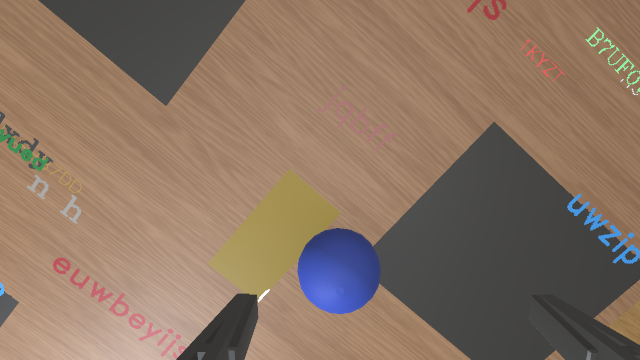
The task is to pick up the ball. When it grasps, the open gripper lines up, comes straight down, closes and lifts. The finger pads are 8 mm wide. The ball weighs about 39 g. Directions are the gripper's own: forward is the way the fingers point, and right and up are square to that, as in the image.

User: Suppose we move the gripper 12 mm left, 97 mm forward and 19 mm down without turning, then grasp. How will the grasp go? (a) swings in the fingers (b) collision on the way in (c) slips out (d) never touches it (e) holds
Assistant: c

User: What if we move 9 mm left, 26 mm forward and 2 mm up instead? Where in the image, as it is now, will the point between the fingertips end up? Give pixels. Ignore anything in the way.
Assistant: [354, 262]

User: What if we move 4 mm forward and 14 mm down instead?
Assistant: [388, 337]

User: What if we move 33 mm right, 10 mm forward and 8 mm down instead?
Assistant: [487, 312]

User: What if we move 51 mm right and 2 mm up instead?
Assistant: [566, 300]

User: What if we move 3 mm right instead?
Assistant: [403, 306]

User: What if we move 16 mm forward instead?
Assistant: [384, 280]

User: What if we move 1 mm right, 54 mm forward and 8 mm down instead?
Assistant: [373, 255]

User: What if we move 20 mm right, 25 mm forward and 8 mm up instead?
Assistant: [438, 247]
